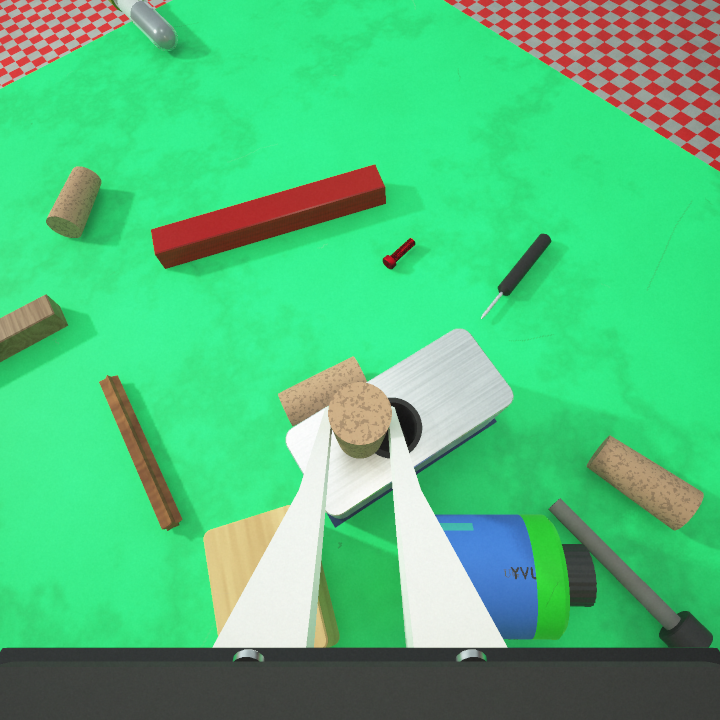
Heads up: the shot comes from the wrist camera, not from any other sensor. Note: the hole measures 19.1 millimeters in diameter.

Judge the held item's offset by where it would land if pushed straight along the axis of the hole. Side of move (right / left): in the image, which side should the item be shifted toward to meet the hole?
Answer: Right
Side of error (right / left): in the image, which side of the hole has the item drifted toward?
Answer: Left
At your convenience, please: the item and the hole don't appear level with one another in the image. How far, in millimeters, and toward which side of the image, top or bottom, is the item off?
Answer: Toward the bottom, 3.6 mm
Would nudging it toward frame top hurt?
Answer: No
